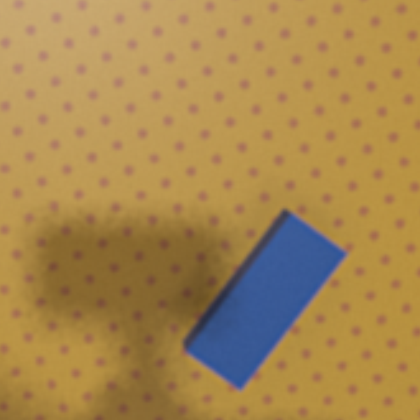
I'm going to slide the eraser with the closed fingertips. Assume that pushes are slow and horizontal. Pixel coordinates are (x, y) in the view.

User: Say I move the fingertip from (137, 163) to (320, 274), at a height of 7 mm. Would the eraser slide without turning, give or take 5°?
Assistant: No

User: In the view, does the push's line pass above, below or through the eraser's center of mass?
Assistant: Above it

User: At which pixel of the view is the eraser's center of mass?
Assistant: (262, 298)

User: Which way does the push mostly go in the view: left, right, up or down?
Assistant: right
